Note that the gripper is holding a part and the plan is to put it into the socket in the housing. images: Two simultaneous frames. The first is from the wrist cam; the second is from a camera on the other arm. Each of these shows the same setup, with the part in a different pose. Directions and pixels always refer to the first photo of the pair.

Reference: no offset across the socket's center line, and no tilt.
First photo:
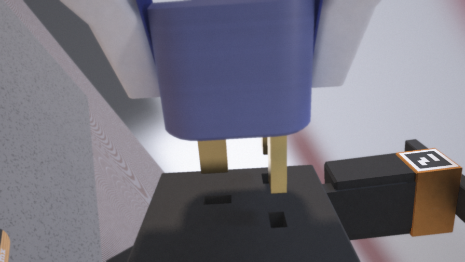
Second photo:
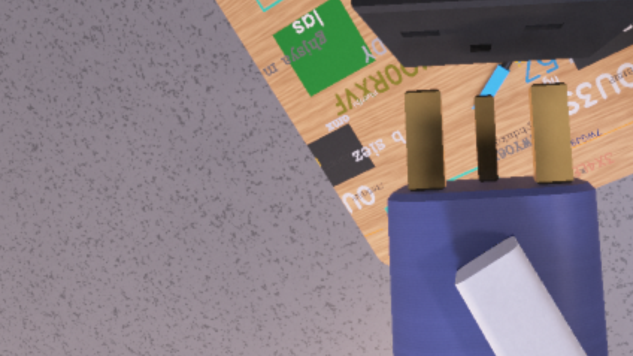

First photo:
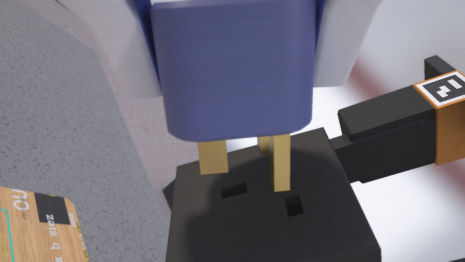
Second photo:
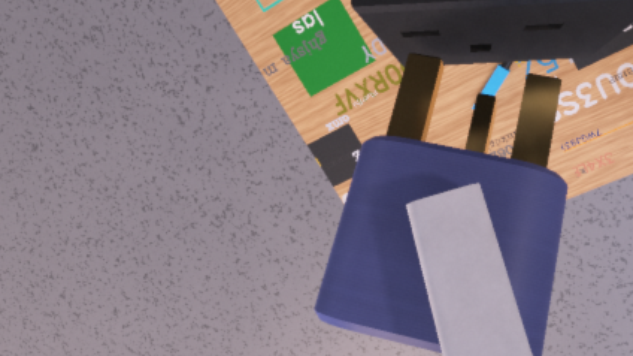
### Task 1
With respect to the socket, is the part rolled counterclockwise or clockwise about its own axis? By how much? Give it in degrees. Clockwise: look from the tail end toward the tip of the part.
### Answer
Counterclockwise, 4.5°

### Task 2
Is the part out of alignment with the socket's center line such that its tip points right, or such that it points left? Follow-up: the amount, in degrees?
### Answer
Left, 16.4°

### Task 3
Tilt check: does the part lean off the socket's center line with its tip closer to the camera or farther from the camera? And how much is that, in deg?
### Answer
Closer, 12.9°

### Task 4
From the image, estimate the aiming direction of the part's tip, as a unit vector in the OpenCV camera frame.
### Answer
[0.06, 0.92, 0.38]

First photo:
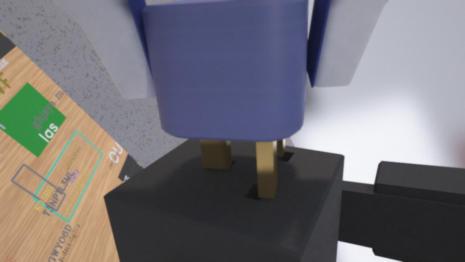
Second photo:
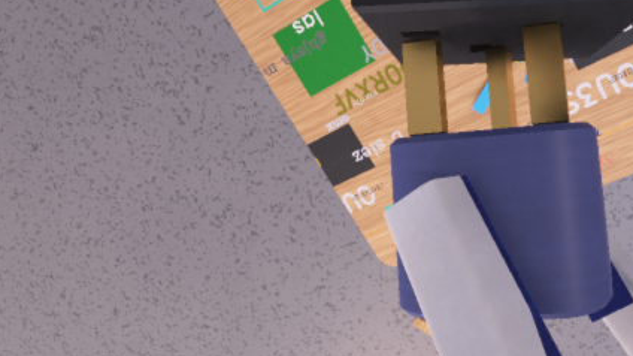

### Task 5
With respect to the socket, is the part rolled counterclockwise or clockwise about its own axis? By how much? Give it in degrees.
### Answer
Counterclockwise, 13.6°

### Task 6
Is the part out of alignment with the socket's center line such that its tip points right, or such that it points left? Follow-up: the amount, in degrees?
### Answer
Right, 0.4°

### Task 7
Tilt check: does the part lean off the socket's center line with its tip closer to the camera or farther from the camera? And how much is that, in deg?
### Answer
Farther, 1.5°

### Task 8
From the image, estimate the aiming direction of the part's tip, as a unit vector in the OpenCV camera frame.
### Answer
[0.07, 0.91, 0.40]

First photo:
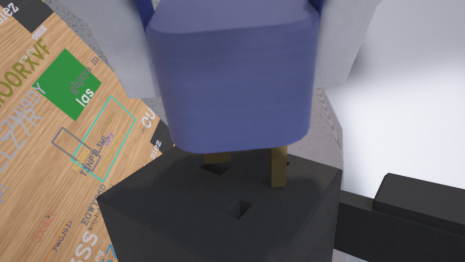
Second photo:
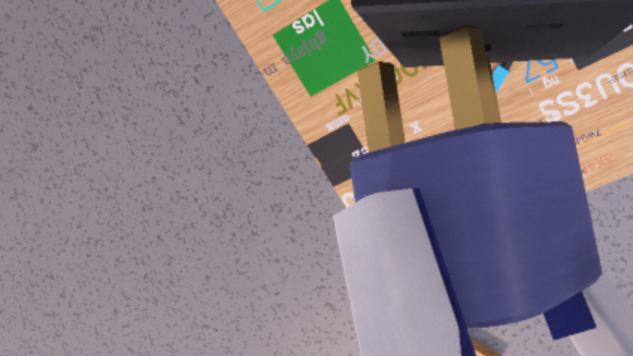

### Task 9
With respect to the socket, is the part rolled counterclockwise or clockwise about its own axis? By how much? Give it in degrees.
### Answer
Counterclockwise, 37.5°

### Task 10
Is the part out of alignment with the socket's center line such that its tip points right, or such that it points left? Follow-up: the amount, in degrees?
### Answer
Right, 0.7°

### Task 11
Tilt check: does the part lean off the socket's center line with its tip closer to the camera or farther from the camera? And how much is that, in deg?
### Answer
Farther, 8.0°

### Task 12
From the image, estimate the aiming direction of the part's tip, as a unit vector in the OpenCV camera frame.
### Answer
[0.07, 0.80, 0.60]

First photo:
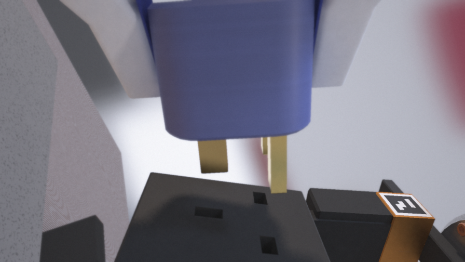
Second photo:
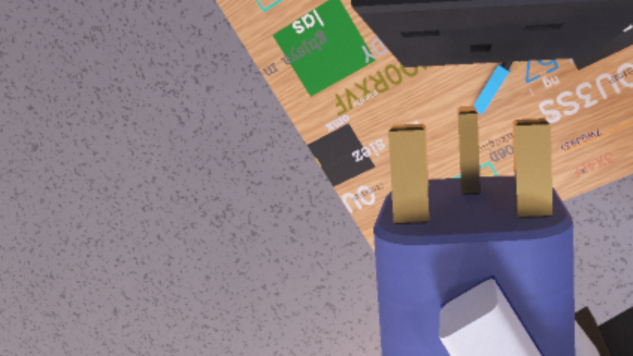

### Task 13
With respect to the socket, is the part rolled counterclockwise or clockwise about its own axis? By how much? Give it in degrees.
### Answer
Clockwise, 1.4°

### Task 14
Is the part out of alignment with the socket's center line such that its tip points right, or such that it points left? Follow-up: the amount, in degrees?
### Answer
Right, 12.9°

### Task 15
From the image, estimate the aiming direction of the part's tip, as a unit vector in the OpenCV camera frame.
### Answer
[0.06, 0.92, 0.38]
